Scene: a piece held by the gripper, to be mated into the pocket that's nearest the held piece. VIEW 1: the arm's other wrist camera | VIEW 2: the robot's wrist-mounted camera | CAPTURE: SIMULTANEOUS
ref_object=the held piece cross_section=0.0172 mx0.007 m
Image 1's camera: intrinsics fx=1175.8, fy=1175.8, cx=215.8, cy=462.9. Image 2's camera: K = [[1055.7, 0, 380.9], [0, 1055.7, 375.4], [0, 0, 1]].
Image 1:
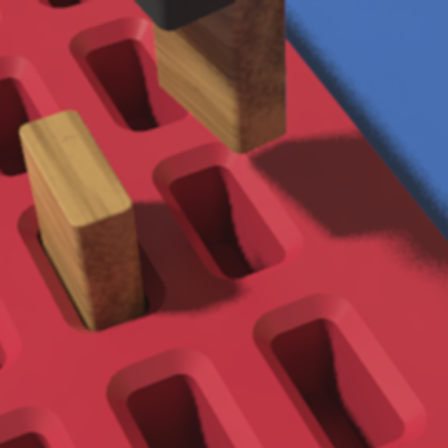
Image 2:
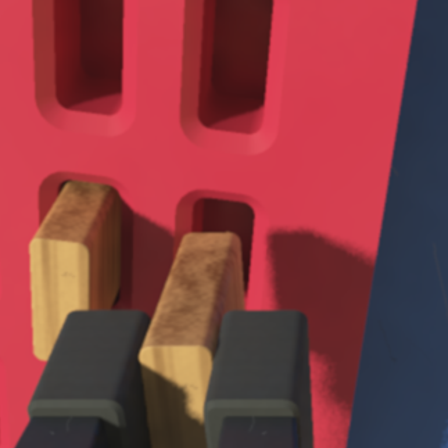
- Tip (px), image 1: x=221, y=106
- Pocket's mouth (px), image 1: x=225, y=208
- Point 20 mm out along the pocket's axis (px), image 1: x=222, y=72
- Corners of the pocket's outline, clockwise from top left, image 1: x=163, y=170, x=223, y=149, x=292, y=247, x=228, y=271
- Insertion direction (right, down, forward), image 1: [0.03, 0.54, 0.84]
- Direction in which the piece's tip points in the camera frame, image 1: [0.06, 0.60, 0.80]
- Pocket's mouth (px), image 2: x=218, y=268
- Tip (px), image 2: x=216, y=297
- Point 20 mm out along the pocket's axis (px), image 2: x=199, y=345
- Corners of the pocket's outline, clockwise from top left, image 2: x=191, y=201, x=254, y=209, x=244, y=330, x=184, y=323
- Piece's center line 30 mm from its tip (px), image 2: x=183, y=423
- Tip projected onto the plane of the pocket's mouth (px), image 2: x=227, y=251
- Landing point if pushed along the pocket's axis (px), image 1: x=223, y=191

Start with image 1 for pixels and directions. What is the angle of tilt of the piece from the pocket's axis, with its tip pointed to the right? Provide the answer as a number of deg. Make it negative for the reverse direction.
2

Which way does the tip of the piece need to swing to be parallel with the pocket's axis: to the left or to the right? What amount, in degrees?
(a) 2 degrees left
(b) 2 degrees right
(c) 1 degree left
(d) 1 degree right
a

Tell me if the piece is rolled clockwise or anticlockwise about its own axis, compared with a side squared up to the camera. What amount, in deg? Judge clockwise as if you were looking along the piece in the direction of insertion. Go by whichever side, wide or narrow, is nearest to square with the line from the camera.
Anticlockwise, 32 degrees

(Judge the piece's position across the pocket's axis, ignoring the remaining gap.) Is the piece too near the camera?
No

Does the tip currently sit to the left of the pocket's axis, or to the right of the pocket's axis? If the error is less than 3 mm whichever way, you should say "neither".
neither

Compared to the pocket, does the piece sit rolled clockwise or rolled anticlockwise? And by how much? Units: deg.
Anticlockwise, 8 degrees

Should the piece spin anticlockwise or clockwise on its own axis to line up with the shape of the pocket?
Clockwise

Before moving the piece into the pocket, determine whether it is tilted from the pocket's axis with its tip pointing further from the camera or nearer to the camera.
Nearer
